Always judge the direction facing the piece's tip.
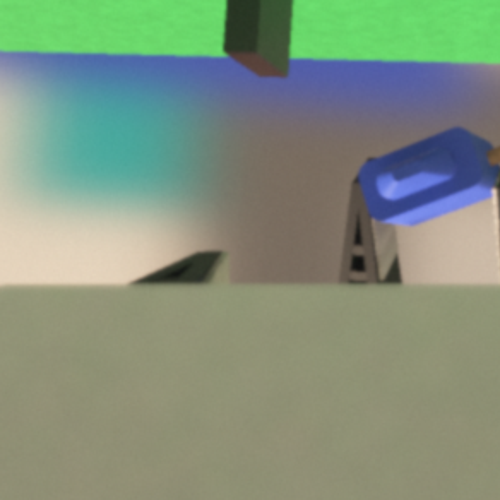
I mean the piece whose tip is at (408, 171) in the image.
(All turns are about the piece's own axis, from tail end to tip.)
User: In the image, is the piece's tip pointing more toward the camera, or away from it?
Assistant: toward
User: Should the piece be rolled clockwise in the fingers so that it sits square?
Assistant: yes
